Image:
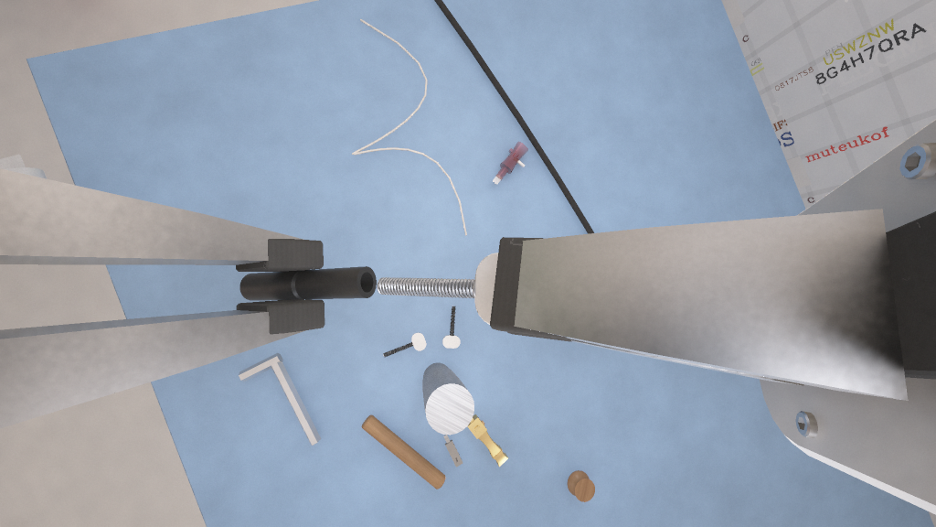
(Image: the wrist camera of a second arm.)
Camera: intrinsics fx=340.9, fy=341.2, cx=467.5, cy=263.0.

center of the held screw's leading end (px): (382, 286)
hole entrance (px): (367, 282)
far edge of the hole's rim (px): (373, 282)
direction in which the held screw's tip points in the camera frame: [-0.91, 0.00, 0.41]
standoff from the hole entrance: 3.5 mm
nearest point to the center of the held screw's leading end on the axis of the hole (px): (377, 281)
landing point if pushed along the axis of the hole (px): (371, 286)
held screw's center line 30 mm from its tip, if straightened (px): (483, 282)
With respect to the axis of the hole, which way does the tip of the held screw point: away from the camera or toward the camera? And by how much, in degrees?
away, 4°
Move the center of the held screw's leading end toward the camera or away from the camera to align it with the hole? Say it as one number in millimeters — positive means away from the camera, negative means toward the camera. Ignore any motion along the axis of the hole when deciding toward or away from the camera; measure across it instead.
-2.1
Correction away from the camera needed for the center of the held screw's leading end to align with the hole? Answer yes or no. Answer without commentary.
no
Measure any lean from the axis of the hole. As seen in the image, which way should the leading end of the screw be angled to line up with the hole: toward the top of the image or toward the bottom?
bottom
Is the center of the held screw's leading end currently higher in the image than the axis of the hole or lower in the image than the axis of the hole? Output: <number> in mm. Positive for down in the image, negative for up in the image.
1.2
